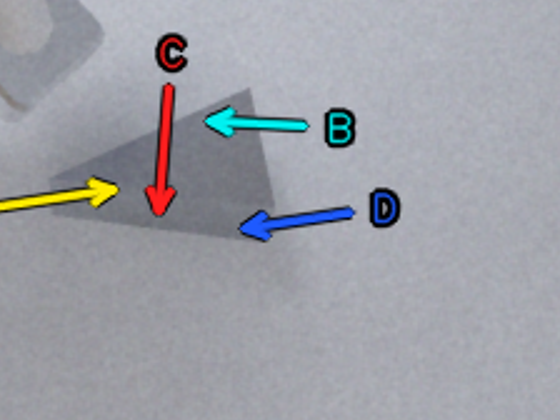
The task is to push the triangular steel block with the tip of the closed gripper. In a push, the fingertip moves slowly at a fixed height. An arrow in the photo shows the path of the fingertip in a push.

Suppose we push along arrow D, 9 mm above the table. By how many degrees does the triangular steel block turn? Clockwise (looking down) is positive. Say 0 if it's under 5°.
28
